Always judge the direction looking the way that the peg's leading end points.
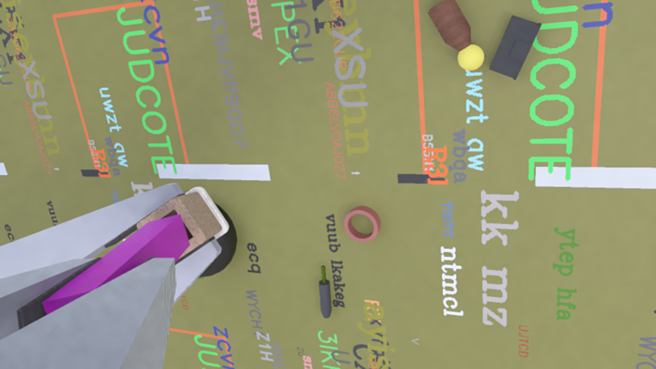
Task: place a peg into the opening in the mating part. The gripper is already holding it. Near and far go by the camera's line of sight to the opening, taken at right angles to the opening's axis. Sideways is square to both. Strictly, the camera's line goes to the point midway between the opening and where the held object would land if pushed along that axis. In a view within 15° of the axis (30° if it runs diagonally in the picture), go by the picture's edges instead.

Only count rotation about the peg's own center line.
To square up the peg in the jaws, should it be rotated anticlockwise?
no
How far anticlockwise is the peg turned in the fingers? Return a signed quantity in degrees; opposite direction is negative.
+13
